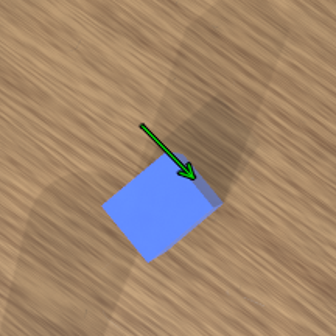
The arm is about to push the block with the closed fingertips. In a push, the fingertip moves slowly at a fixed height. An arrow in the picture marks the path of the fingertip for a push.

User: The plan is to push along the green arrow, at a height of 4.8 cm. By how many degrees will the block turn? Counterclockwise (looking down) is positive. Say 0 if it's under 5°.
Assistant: -41
